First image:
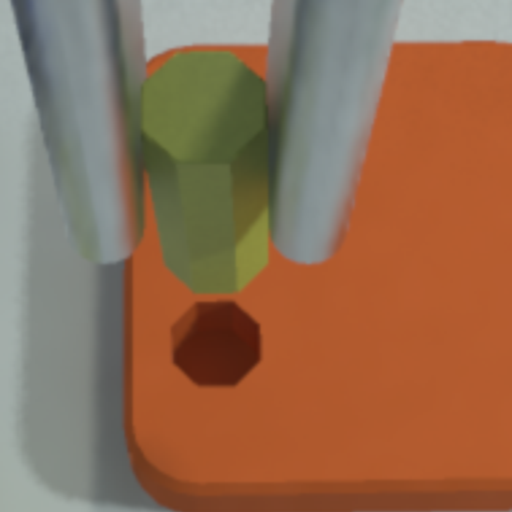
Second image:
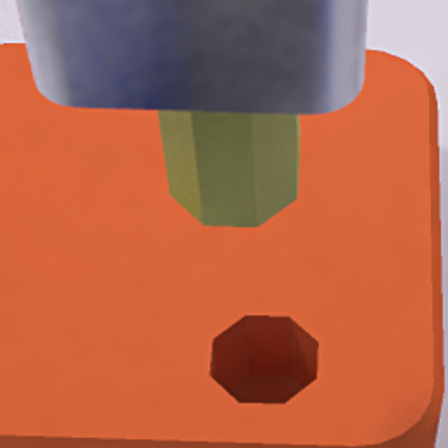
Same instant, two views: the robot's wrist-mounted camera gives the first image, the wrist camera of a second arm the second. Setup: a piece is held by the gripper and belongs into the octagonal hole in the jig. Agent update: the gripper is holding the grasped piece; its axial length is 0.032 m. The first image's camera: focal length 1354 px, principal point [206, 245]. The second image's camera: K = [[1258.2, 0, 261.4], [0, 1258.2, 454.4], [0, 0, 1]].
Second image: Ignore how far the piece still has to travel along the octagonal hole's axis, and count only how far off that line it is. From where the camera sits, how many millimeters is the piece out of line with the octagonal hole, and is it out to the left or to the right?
1.8 mm, to the left
